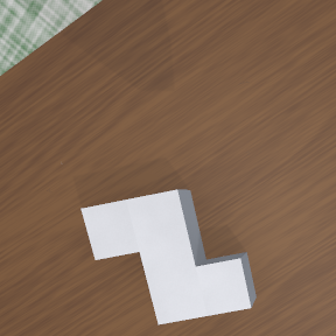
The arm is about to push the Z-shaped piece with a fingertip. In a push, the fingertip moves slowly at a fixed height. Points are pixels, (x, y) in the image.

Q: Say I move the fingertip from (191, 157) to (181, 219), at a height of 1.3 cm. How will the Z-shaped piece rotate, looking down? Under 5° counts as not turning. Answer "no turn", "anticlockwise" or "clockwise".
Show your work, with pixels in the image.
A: In the image, it goes mostly down.
The center of mass is at (174, 255).
The push's line passes through the center of mass.
Pushing down, through the center of mass, slides it with almost no turn.
Answer: no turn
